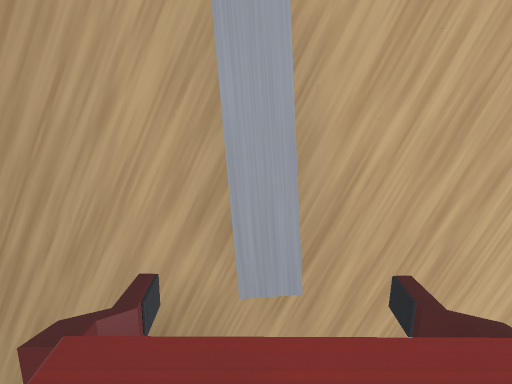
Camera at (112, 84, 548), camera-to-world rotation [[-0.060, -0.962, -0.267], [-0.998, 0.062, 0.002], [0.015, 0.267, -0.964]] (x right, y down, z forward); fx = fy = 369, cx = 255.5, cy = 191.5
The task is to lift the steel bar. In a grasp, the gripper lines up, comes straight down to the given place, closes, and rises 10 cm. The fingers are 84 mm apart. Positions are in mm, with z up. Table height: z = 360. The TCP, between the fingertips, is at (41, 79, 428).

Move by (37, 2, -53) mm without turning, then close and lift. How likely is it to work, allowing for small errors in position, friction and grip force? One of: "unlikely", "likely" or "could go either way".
likely

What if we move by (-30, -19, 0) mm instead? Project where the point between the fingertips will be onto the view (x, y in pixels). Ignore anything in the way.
(328, 355)

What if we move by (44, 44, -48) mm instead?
(168, 156)

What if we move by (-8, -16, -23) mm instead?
(310, 276)

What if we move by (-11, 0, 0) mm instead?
(276, 317)

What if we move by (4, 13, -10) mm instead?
(240, 269)

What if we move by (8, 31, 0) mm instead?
(188, 275)

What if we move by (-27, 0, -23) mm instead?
(274, 316)
